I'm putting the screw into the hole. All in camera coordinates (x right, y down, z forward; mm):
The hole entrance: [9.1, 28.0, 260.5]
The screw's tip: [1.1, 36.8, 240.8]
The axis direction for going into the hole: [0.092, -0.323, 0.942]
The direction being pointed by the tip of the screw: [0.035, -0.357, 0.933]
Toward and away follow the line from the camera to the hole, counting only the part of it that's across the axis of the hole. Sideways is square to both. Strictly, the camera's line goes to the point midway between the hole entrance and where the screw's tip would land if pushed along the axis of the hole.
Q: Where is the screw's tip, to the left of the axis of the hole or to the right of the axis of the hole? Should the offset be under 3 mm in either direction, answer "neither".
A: left

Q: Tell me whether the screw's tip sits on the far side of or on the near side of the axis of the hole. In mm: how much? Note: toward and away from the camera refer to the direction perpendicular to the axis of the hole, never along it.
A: far side, 3 mm

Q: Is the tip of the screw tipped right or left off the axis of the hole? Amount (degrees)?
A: left, 4°

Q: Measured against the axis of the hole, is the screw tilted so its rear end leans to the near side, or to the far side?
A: far side
